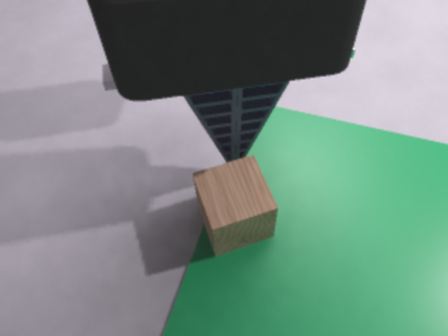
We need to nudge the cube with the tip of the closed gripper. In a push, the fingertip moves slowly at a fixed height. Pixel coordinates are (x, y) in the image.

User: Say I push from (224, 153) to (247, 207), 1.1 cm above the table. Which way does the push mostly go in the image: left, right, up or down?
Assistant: down

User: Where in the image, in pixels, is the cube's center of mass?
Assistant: (234, 205)

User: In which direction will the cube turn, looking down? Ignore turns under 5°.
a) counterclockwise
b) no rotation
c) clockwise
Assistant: c
